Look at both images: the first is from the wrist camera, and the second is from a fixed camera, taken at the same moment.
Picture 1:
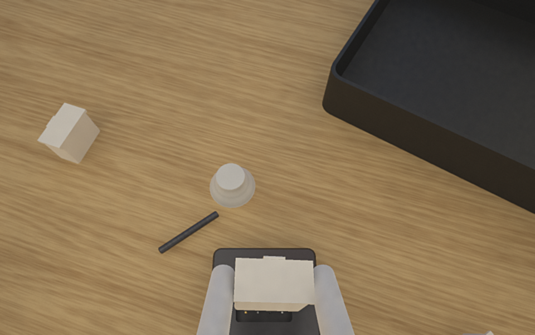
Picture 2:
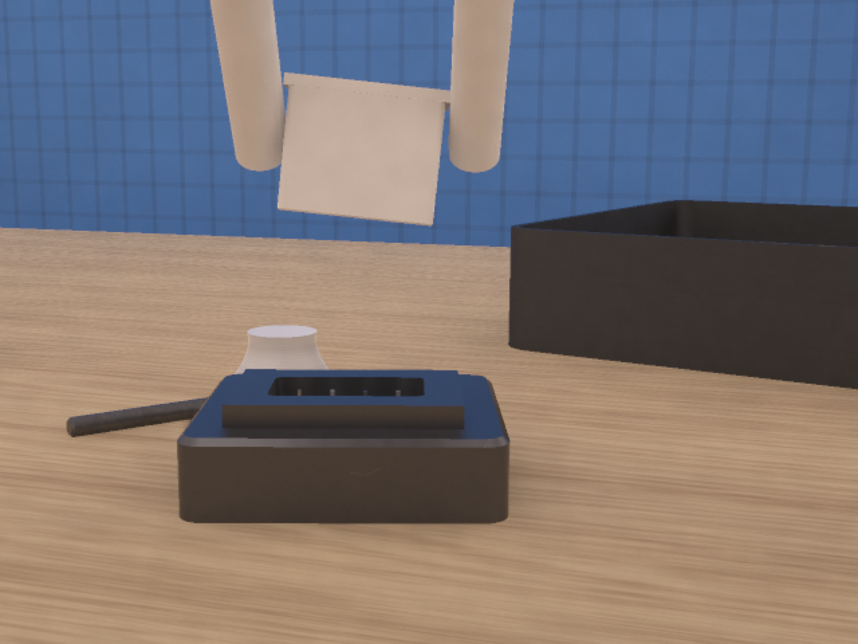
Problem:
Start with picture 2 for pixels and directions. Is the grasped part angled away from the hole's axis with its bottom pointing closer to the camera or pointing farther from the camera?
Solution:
closer
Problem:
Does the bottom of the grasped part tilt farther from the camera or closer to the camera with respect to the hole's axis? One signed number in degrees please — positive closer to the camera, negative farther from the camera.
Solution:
4
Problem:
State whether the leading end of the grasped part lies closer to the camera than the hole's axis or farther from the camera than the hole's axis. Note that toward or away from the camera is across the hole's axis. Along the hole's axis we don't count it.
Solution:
farther
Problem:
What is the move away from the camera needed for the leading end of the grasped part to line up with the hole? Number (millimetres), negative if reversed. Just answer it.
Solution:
-3.5
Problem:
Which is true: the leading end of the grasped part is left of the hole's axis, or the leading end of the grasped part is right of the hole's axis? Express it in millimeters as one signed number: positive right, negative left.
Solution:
1.7
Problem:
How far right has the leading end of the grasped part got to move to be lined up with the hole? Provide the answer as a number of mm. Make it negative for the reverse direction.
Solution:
-1.7
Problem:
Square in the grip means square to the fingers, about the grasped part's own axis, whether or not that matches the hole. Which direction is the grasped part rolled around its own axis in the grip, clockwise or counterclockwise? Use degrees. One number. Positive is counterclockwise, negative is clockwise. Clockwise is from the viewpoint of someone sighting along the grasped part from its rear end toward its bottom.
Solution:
-1
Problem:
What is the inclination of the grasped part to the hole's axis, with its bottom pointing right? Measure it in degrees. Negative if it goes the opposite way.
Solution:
-6
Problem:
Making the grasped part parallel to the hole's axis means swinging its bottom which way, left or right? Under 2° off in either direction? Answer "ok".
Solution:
right
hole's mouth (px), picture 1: (263, 305)
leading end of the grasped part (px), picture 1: (267, 292)
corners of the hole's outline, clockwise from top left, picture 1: (236, 289), (291, 289), (292, 322), (235, 322)
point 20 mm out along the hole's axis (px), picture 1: (263, 302)
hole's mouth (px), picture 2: (347, 386)
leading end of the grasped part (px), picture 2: (356, 217)
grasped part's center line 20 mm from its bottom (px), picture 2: (368, 104)
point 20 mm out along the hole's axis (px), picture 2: (347, 275)
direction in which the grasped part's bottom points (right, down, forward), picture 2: [-0.11, 0.99, 0.10]
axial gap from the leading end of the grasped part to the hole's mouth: 29.9 mm
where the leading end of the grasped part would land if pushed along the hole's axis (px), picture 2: (357, 381)
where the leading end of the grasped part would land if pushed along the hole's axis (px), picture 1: (267, 298)
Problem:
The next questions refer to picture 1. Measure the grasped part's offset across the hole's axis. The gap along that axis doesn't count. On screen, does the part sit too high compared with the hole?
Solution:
Yes
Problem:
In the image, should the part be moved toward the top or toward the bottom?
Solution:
Bottom
